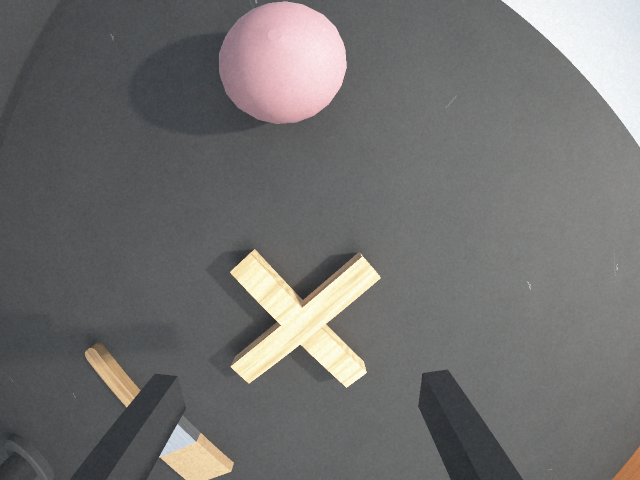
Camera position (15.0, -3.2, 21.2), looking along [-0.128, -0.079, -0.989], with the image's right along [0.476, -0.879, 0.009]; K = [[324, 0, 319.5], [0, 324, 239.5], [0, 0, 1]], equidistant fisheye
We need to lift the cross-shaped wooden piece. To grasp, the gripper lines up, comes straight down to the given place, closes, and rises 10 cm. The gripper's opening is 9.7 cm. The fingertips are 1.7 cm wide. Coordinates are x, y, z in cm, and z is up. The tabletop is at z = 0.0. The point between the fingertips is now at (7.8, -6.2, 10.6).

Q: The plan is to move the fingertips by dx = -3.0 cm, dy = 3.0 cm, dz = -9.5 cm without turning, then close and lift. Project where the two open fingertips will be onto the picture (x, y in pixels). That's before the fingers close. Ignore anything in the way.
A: (182, 325) and (317, 326)

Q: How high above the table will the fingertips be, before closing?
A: 1.0 cm

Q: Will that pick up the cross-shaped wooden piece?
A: No
